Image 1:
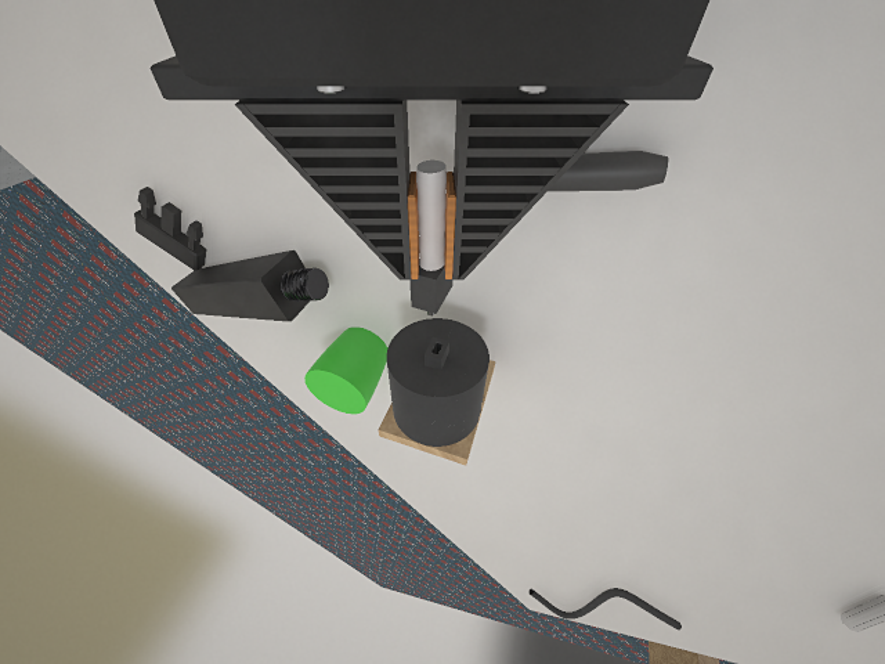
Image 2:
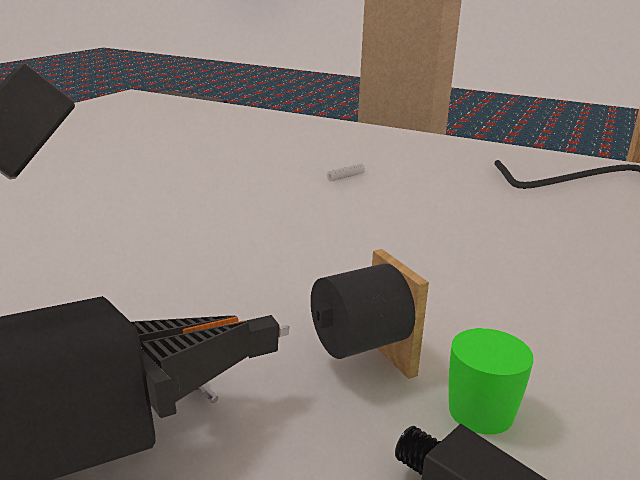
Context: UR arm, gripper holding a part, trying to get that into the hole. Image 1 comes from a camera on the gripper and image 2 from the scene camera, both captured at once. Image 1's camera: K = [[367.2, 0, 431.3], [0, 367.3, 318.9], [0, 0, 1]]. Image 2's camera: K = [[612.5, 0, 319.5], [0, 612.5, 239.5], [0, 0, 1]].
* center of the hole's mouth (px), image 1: (437, 348)
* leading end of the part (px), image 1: (432, 311)
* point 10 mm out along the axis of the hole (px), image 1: (437, 329)
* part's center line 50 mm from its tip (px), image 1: (431, 169)
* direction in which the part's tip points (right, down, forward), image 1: [0.01, 0.70, 0.72]
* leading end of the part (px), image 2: (288, 329)
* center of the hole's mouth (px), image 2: (318, 316)
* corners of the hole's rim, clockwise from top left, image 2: (317, 310), (319, 313), (319, 322), (316, 320)
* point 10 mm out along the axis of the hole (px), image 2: (299, 321)
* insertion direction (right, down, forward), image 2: [0.88, -0.18, 0.44]
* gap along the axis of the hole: 1.71 cm
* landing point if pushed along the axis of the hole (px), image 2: (320, 321)
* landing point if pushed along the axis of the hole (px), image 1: (432, 344)
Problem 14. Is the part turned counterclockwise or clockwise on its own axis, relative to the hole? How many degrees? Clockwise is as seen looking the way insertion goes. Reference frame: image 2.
clockwise, 3°
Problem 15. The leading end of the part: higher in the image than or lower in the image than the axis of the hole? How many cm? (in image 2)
lower, 0.24 cm
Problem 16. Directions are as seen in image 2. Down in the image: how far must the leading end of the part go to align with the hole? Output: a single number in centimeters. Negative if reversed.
-0.24
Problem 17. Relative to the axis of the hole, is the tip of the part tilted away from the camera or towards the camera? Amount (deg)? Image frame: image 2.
away, 1°
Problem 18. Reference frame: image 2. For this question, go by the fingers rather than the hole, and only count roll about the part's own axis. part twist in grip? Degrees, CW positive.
+23°
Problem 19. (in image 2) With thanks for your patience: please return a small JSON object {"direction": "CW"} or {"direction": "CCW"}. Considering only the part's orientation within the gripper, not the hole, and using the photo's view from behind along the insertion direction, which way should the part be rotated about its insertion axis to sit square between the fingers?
{"direction": "CCW"}
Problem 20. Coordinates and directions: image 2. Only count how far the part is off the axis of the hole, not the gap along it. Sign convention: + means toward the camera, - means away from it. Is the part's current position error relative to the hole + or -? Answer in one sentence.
The error is +.
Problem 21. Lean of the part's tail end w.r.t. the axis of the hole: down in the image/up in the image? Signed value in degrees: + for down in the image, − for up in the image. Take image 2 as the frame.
-2
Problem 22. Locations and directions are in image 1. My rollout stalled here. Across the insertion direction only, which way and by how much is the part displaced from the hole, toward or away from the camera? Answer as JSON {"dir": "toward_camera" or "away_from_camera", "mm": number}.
{"dir": "away_from_camera", "mm": 1.9}
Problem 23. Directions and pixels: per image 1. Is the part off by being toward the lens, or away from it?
Away from the lens, 1.9 mm.
